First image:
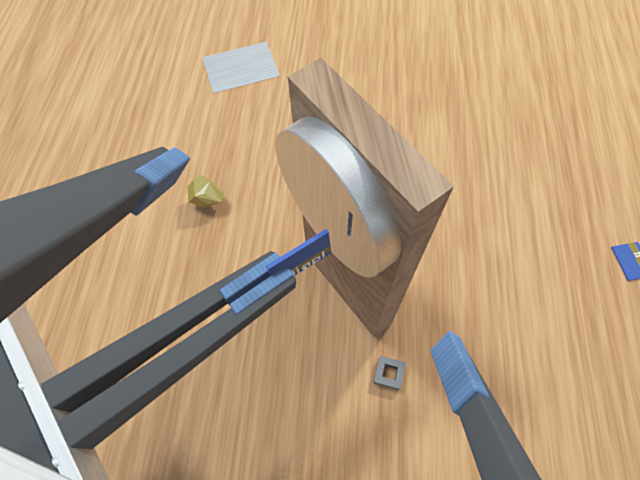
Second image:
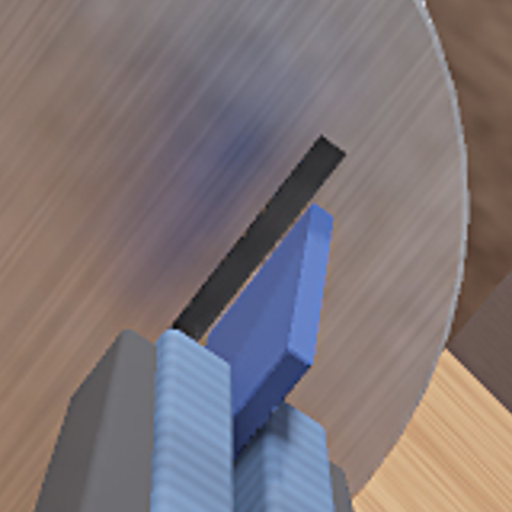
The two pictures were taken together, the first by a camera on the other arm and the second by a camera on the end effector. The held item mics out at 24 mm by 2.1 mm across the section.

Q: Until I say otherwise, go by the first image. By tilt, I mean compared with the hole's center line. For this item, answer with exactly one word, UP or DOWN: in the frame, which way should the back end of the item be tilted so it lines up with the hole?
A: DOWN
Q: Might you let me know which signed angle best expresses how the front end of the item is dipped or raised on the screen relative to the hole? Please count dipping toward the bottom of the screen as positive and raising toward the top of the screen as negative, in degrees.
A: +3°
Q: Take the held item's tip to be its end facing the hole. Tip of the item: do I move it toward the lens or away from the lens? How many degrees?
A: Away from the lens, 5°
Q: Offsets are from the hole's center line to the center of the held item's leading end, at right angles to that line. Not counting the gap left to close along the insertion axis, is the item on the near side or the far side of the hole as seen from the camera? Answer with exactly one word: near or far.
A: far
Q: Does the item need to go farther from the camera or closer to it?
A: Closer to the camera, by 1.7 mm.
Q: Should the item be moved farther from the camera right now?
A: No
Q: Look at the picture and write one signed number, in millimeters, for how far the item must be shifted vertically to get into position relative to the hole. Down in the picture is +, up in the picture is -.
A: -0.7 mm
